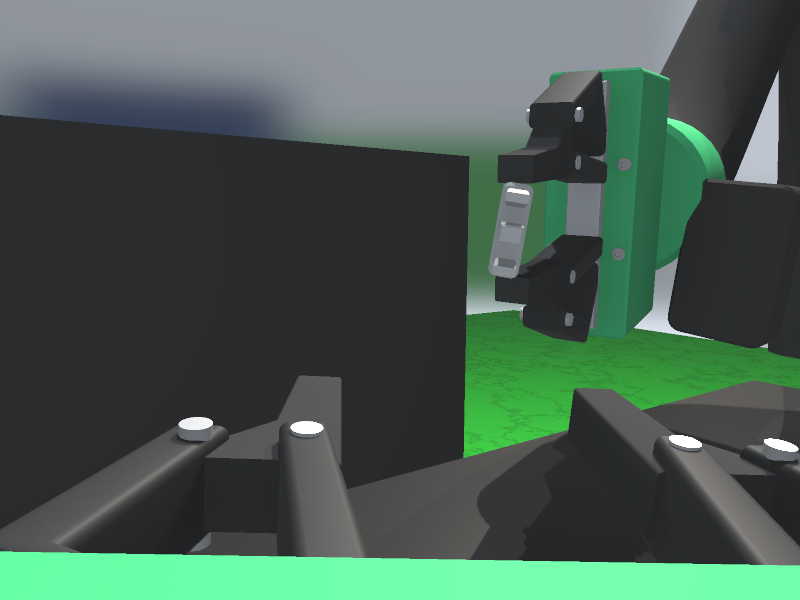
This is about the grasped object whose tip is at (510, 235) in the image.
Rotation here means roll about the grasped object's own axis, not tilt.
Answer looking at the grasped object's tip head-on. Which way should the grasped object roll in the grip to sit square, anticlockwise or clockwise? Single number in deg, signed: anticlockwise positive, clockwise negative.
9
